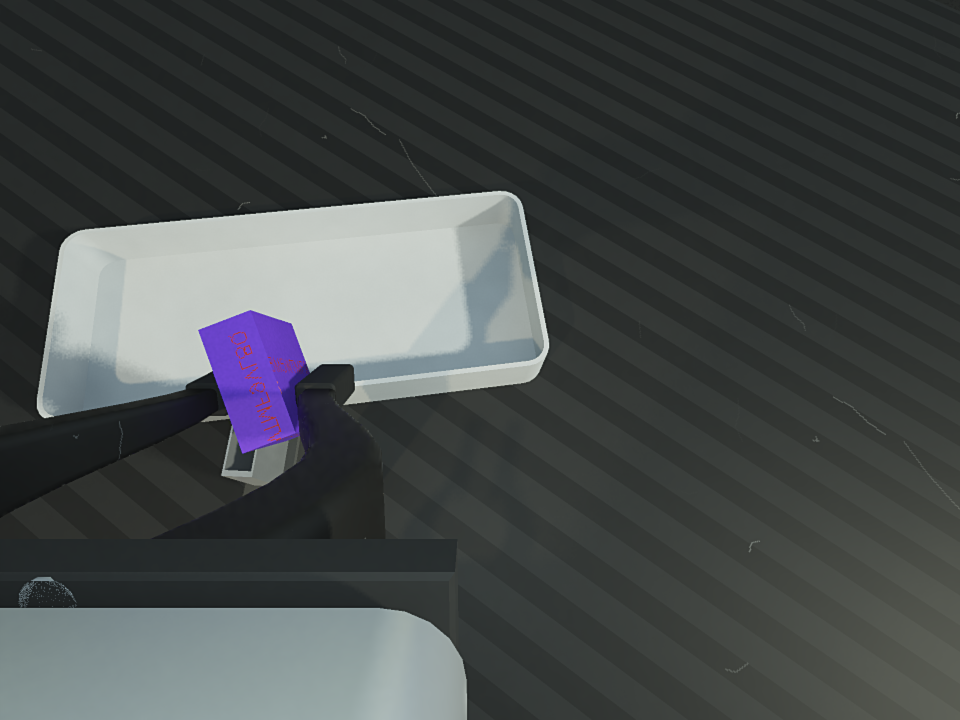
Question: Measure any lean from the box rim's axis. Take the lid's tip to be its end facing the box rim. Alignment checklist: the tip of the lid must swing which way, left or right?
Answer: left
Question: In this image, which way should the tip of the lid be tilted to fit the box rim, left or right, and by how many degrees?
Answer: Left, 2 degrees
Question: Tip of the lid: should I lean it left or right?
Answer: Left.
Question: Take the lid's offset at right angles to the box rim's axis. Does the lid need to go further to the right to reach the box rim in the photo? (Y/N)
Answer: N
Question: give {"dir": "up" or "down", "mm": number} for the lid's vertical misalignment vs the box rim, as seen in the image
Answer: {"dir": "up", "mm": 12.9}
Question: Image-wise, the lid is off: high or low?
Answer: High
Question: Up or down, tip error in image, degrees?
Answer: Up 17°
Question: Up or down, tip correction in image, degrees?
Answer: Down 17°
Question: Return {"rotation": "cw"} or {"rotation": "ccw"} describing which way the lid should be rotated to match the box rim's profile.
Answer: {"rotation": "cw"}
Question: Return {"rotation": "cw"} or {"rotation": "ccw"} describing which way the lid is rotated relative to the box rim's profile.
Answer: {"rotation": "ccw"}
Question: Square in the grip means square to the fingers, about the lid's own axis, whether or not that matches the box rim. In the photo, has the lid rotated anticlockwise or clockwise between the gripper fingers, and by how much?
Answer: It has rotated 21° anticlockwise between the fingers.
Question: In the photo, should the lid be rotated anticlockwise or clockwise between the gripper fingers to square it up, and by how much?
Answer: It should be rotated 21° clockwise between the fingers.
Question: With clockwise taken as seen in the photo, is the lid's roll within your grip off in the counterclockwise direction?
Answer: Yes
